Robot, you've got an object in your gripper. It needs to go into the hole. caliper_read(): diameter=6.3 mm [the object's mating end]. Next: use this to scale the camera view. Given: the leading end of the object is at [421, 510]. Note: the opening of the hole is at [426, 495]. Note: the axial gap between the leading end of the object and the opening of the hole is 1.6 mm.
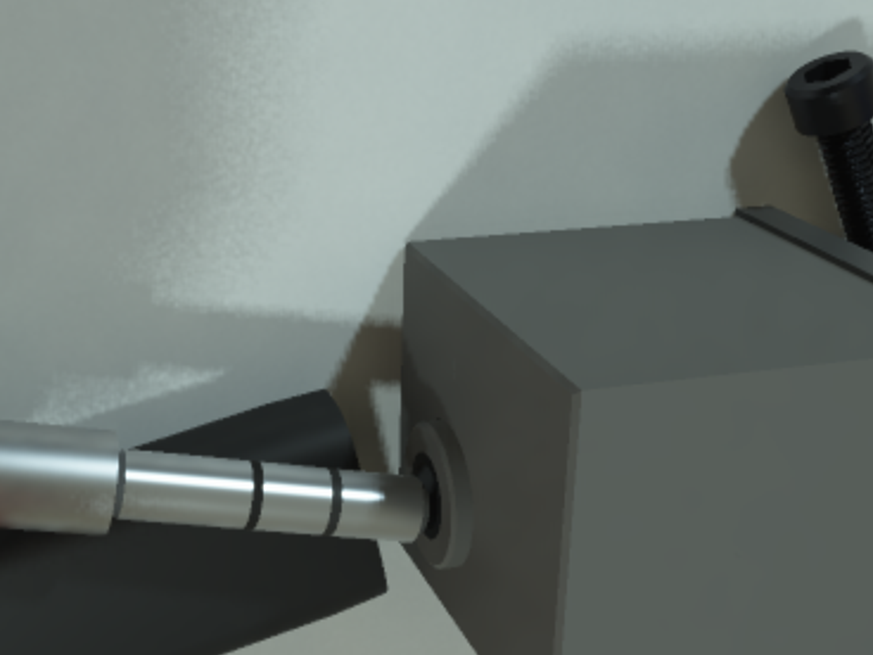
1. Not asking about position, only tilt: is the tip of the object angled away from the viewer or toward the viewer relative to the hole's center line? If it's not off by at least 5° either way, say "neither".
neither
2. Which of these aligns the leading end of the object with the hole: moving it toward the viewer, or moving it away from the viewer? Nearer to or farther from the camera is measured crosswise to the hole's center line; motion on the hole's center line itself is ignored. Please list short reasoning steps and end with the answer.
Tip at [421, 510], hole at [426, 495]
Gap along the axis ≈ 1.6 mm
Pushed straight in, it lands at [437, 508]
Its miss has a component of 8.9 px toward the viewer
Scale that way ≈ 3.21 px/mm
Offset = 8.9 / 3.21 = 2.8 mm
So: away
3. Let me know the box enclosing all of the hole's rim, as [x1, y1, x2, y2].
[415, 461, 438, 529]
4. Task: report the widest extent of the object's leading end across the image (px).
46
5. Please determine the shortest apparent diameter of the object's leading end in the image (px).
16
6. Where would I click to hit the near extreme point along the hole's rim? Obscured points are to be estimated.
[437, 494]
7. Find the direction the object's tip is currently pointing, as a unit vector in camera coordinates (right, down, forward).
[0.95, 0.10, 0.31]
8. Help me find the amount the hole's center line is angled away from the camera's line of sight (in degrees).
72
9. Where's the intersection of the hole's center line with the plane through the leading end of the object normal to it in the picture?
[411, 497]
